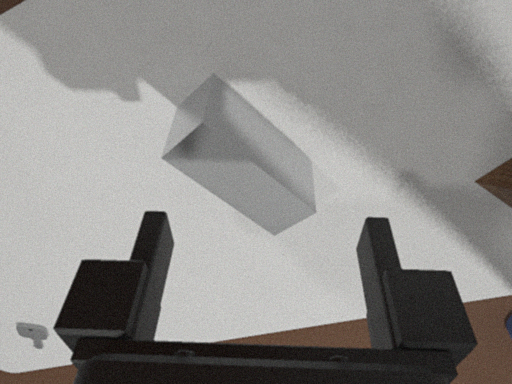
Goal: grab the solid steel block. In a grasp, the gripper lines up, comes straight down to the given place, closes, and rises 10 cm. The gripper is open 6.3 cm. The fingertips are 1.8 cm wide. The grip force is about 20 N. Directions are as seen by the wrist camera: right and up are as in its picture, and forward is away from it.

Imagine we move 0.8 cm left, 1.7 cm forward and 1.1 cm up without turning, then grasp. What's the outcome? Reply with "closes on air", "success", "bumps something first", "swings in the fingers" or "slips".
closes on air

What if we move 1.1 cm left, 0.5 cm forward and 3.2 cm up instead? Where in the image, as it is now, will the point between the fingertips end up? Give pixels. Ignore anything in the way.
[232, 134]
